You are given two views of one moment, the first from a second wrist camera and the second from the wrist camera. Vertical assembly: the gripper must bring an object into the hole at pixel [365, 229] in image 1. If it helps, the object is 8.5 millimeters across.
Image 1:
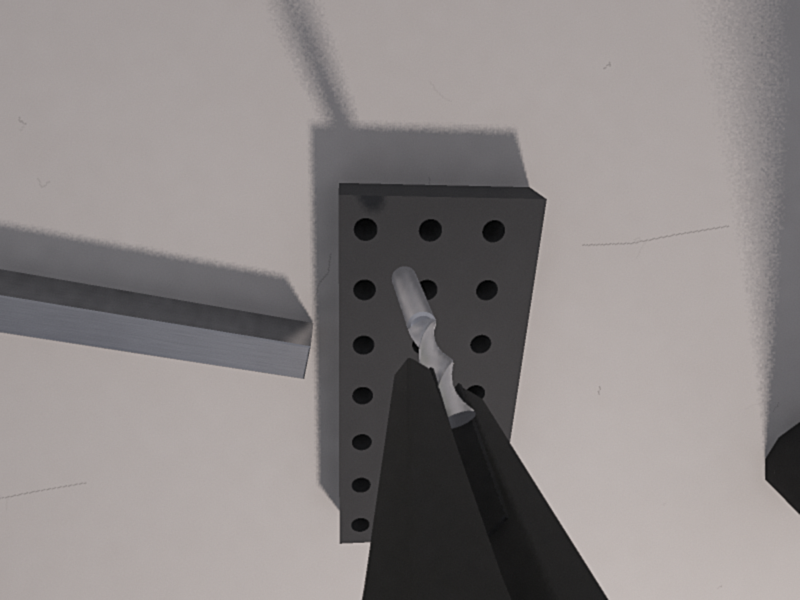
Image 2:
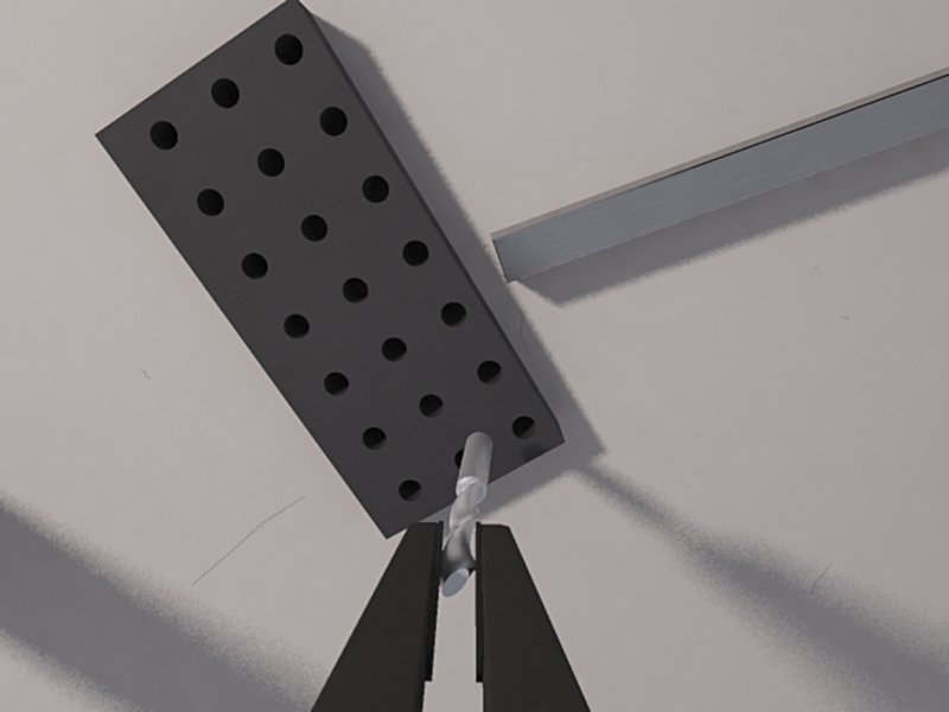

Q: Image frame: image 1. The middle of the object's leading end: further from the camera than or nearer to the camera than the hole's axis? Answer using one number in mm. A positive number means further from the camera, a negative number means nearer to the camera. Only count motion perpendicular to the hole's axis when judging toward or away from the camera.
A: 13.2
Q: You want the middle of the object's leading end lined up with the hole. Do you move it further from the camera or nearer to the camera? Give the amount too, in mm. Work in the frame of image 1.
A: 13.2 mm nearer
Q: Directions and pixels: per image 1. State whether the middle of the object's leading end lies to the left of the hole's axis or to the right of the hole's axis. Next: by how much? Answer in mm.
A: 9.7 mm right
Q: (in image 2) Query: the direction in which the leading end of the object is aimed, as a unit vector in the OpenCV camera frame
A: [0.07, -0.26, 0.96]
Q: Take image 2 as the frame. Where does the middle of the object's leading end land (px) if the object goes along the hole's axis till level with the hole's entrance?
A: (478, 420)
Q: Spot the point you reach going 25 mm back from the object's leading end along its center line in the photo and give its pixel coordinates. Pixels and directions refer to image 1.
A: (416, 310)
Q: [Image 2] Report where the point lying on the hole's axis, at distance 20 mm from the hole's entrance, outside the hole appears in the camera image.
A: (528, 450)
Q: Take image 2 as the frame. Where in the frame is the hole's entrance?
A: (524, 427)
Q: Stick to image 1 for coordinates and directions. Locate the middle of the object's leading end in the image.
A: (403, 276)
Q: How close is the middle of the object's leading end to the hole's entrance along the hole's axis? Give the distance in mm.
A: 20.2 mm
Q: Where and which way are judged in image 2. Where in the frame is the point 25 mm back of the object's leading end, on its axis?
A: (473, 476)
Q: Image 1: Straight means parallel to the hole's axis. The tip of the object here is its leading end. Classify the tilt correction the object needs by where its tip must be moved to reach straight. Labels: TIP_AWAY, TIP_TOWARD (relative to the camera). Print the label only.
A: TIP_AWAY
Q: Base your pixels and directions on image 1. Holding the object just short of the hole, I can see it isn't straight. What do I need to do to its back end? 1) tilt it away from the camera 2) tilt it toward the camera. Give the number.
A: 2
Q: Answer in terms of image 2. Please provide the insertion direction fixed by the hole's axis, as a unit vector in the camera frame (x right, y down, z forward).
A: [0.00, -0.27, 0.96]
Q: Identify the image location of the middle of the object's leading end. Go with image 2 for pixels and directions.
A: (479, 443)
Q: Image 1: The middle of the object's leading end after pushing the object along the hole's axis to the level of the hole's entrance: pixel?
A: (398, 257)
